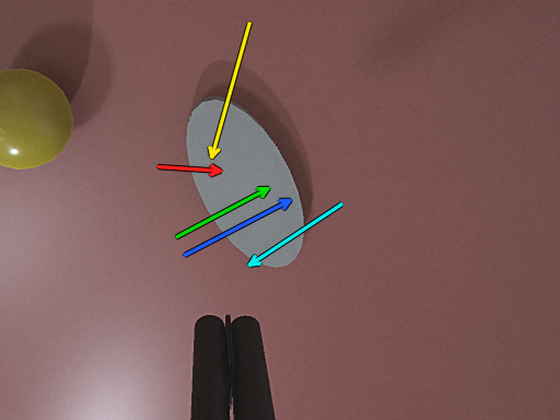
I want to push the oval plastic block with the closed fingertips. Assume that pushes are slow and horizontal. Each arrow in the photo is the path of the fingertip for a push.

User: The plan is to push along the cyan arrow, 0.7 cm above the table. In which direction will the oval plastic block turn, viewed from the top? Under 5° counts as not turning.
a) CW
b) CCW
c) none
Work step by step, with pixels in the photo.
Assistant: The push goes from (341, 204) to (250, 264).
In the photo, it goes mostly left.
The center of mass is at (246, 185).
The push's line passes below the center of mass.
Pushing left, below the center of mass, turns it clockwise.
Answer: a
